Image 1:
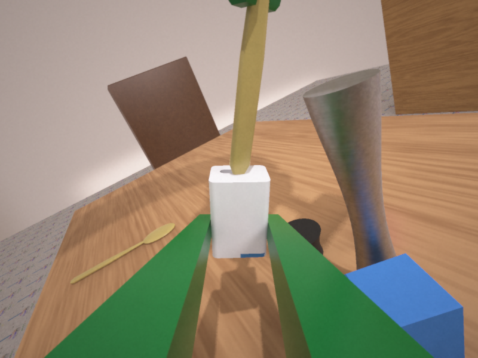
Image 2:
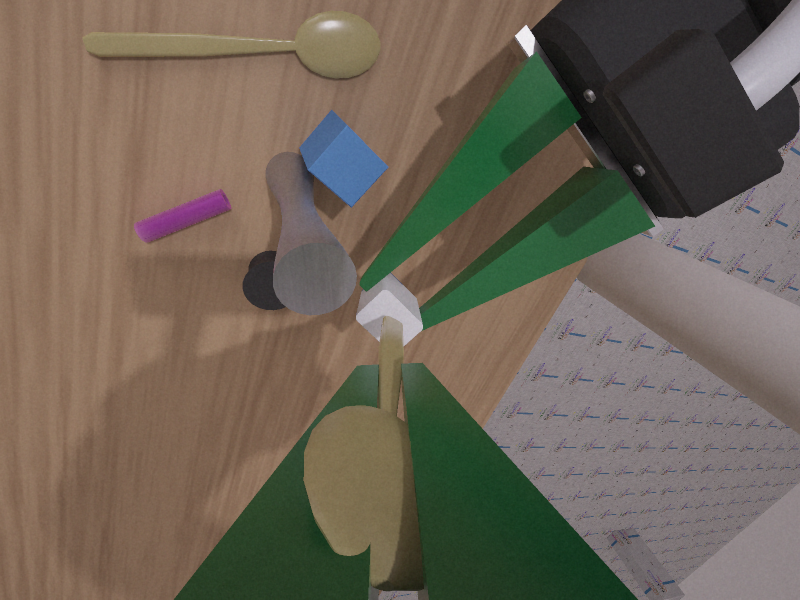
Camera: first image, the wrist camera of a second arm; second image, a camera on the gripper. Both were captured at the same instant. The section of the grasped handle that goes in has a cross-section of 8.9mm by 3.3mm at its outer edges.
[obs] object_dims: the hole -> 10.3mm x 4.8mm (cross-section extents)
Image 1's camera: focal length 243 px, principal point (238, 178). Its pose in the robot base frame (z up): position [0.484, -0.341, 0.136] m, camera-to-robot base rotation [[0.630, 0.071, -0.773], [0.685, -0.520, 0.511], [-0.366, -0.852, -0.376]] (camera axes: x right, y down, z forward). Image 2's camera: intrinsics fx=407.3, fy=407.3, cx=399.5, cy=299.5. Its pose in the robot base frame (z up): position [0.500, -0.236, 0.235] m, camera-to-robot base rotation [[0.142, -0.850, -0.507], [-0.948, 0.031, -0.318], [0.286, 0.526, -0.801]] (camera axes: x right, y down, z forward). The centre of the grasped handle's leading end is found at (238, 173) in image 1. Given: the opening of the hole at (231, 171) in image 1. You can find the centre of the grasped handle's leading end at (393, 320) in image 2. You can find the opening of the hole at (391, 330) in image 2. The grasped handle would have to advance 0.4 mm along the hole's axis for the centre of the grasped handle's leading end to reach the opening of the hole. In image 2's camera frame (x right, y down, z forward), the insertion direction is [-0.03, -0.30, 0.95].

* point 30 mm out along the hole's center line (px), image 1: (230, 98)
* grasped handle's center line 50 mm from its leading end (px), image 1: (254, 36)
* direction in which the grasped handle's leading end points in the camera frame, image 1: [-0.10, 0.89, 0.43]
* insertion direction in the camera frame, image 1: [0.00, 0.92, 0.38]
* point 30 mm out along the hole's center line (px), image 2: (392, 361)
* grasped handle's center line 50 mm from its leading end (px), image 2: (390, 359)
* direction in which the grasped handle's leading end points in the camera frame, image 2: [0.00, -0.19, 0.98]
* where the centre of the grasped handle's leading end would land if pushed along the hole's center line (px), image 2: (392, 320)
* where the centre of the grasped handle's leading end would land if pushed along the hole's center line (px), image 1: (238, 174)

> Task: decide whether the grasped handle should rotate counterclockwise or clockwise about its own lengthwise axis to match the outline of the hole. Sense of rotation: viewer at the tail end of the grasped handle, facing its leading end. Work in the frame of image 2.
clockwise

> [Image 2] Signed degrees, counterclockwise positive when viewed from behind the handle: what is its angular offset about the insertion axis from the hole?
+18

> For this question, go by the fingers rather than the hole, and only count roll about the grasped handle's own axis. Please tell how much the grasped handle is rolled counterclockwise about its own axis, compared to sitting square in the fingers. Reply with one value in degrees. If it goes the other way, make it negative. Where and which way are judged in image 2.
-29

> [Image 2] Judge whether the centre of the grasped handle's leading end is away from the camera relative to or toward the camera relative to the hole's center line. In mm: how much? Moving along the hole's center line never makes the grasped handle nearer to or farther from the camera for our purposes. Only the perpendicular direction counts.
toward, 4.7 mm

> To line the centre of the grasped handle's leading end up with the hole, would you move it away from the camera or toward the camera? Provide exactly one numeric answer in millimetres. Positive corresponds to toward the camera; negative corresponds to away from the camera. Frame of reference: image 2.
-4.7

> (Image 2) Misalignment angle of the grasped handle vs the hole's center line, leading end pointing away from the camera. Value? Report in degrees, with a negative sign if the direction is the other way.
7

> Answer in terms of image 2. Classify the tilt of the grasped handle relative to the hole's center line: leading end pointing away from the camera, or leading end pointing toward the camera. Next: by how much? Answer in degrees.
away, 7°
